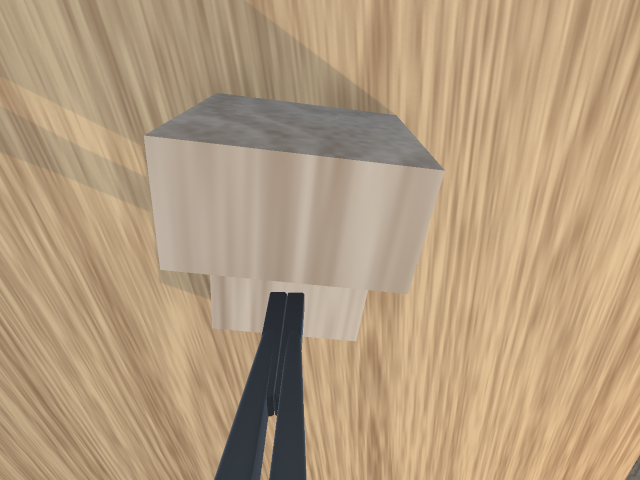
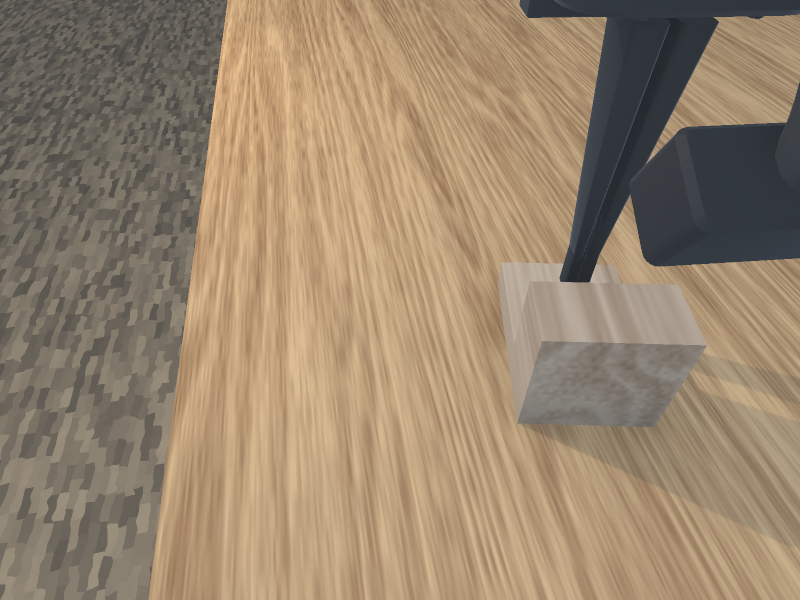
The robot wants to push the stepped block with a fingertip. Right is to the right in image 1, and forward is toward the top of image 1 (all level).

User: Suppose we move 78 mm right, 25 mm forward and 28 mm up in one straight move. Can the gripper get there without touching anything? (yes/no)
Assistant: yes
